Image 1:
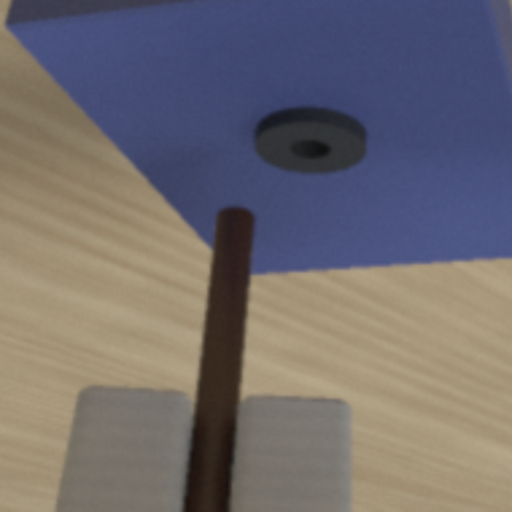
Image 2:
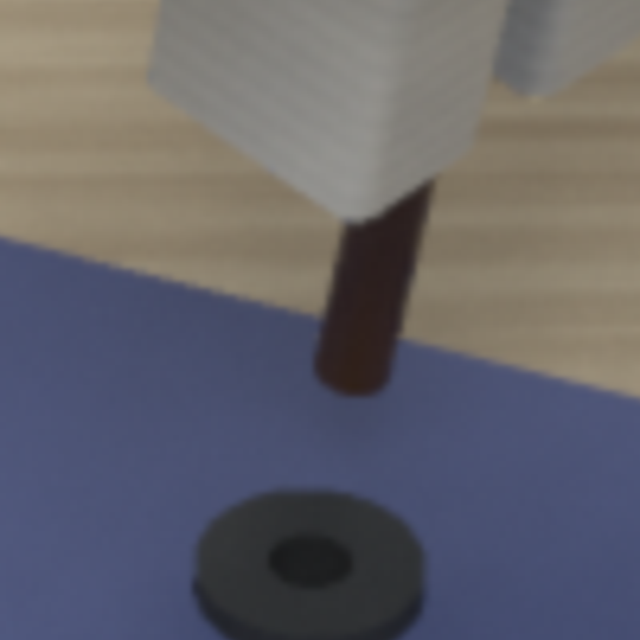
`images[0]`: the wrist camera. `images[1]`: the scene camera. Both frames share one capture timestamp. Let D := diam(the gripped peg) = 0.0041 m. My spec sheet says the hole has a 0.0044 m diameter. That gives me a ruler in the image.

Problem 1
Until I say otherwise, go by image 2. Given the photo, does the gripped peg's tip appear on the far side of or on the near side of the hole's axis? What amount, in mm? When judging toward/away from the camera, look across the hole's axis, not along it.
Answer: Far side, 8.0 mm
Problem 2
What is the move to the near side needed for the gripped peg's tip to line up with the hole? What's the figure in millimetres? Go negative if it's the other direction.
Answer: 8.0
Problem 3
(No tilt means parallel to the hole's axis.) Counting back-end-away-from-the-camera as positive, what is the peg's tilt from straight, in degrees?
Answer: -6 degrees
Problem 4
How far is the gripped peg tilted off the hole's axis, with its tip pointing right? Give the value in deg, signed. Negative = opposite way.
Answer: -7
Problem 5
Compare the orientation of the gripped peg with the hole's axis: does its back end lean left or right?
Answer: Right
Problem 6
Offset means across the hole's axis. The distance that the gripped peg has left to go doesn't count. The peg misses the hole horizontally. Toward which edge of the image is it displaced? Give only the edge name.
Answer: right
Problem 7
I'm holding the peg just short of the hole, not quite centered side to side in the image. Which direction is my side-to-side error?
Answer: Rightward.
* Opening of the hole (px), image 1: [310, 149]
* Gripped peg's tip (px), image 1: [235, 217]
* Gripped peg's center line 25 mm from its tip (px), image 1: [209, 481]
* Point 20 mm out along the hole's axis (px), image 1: [300, 350]
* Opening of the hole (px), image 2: [310, 561]
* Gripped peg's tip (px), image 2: [351, 369]
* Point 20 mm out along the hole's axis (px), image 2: [325, 240]
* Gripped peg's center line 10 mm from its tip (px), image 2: [384, 224]
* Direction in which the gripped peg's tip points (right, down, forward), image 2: [-0.16, 0.66, 0.73]
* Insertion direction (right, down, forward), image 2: [-0.04, 0.74, 0.67]
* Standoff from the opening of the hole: 6.3 mm
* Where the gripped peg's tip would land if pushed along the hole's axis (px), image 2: [346, 466]
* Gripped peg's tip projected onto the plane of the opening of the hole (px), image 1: [241, 160]
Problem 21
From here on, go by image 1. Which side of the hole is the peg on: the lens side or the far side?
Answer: the far side
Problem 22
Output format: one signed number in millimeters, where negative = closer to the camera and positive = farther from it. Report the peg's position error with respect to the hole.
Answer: 3.6
